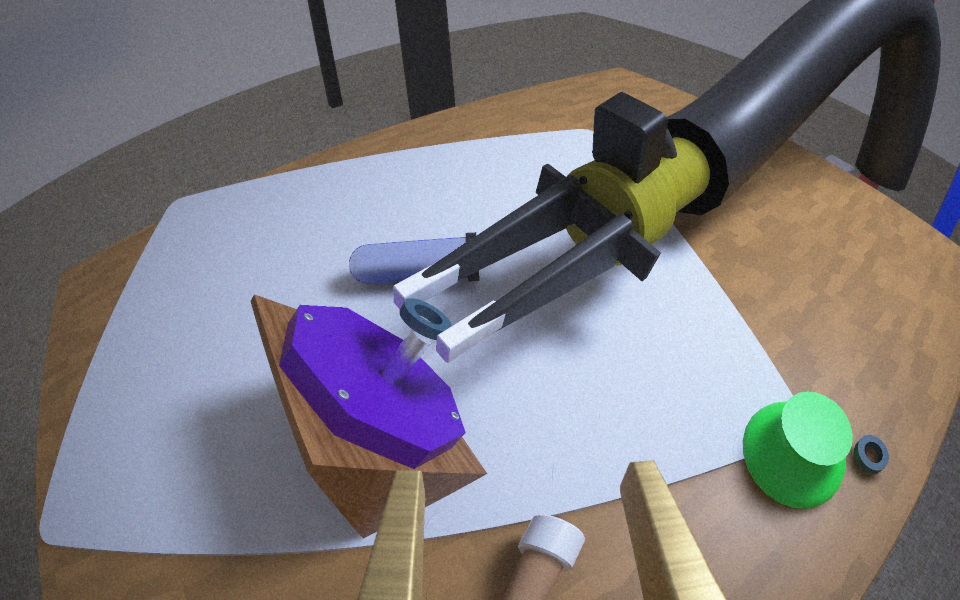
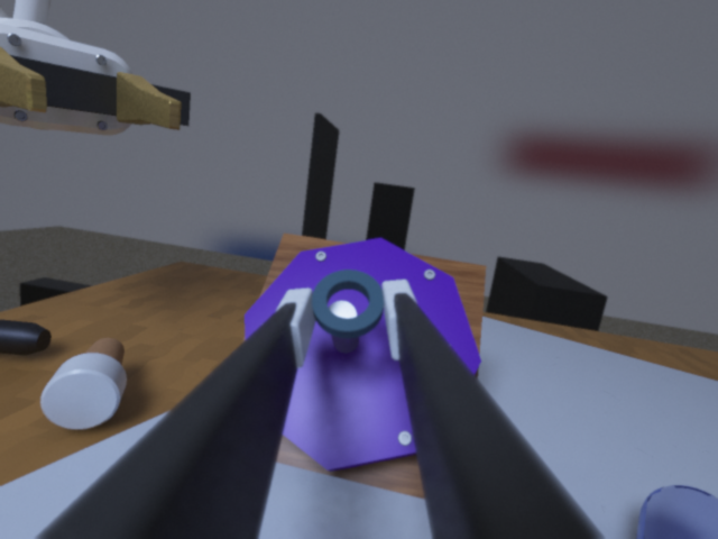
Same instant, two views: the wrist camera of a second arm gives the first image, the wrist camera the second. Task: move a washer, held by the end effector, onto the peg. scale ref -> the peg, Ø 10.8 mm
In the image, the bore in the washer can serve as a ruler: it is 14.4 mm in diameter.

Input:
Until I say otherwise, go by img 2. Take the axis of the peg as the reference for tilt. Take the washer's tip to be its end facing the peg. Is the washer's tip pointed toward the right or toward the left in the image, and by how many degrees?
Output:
Toward the left, 3.9°
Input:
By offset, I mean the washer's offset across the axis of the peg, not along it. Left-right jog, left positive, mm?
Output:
3.1 mm
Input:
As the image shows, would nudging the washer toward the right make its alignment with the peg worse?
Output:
Yes
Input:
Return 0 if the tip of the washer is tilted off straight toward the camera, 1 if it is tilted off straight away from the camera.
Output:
0
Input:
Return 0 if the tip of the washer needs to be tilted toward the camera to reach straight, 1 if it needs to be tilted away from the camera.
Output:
1
